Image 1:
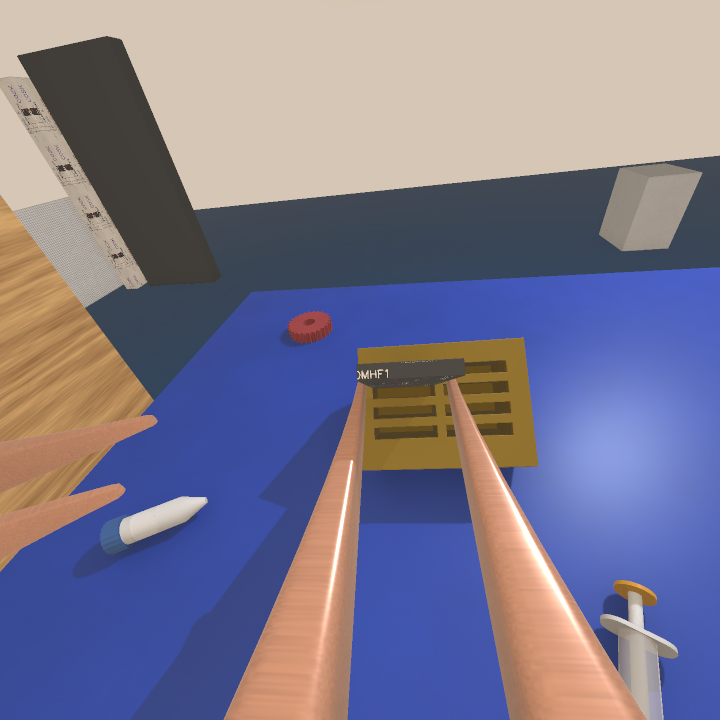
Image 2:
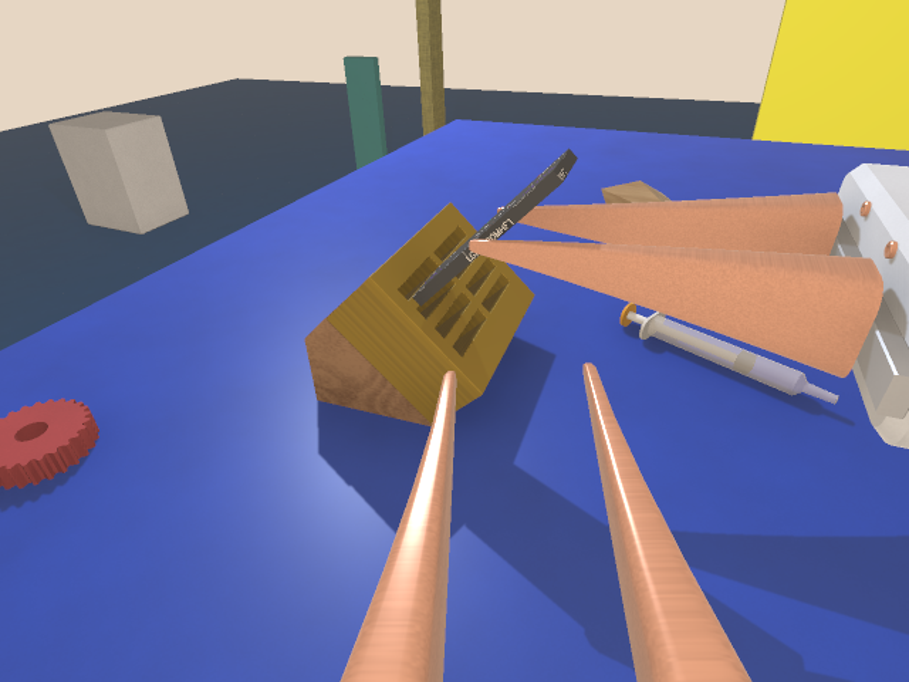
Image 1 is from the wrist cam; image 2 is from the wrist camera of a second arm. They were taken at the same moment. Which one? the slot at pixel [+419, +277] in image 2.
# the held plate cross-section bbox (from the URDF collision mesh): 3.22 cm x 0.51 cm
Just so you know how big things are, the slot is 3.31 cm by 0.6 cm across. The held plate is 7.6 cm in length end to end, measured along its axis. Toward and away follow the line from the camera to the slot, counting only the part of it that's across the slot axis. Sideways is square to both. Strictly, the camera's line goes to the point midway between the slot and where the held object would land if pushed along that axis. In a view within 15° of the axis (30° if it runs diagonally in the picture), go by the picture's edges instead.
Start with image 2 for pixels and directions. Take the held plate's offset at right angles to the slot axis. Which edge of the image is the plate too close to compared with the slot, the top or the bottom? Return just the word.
bottom
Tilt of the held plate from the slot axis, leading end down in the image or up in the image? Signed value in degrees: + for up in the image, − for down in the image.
-1
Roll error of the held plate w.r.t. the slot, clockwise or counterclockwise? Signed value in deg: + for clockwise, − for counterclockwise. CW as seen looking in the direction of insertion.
0
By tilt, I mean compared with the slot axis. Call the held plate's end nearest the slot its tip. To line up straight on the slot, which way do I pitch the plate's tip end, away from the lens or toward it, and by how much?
Away from the lens, 2°
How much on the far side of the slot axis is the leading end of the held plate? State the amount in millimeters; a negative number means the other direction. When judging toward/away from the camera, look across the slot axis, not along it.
0.4
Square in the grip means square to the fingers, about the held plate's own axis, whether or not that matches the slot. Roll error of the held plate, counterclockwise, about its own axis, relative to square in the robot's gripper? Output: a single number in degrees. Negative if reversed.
0
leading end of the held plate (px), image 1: [402, 382]
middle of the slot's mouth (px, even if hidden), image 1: [402, 371]
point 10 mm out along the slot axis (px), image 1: [401, 370]
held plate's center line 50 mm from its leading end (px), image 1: [406, 375]
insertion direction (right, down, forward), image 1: [0.12, 0.12, 0.99]
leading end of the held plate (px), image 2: [430, 285]
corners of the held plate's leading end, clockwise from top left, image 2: [439, 265], [447, 274], [420, 306], [411, 297]
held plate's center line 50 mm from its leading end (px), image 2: [514, 210]
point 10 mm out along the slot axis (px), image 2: [434, 264]
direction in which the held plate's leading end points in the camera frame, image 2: [-0.65, 0.50, 0.57]
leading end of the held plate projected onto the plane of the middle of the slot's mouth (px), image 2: [428, 286]
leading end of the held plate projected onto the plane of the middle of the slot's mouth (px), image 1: [402, 382]
